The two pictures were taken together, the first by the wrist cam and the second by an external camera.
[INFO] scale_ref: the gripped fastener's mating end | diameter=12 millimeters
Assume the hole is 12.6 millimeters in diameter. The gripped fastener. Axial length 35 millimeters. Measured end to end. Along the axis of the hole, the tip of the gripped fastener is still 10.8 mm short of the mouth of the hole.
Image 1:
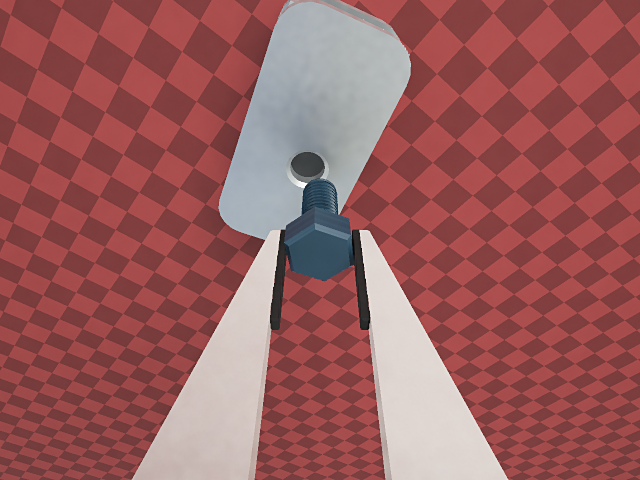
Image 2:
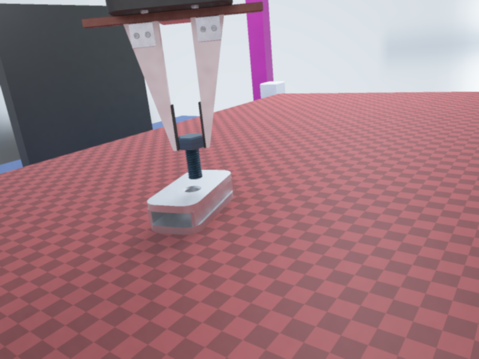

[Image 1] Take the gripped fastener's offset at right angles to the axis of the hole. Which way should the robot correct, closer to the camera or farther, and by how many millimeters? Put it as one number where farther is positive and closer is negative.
-3.1 mm
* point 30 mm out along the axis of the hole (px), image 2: (187, 154)
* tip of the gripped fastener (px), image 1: (319, 192)
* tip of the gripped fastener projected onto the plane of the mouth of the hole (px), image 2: (197, 189)
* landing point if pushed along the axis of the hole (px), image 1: (319, 177)
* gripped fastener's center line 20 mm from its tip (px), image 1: (319, 225)
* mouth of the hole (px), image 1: (307, 169)
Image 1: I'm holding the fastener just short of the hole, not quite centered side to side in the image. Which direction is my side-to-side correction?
Leftward.
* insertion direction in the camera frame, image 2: [0.09, 0.94, 0.32]
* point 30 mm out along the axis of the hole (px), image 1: (305, 215)
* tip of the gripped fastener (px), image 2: (195, 177)
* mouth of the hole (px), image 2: (192, 188)
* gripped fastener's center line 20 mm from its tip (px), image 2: (192, 153)
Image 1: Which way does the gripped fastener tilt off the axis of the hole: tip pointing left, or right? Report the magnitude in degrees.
0°
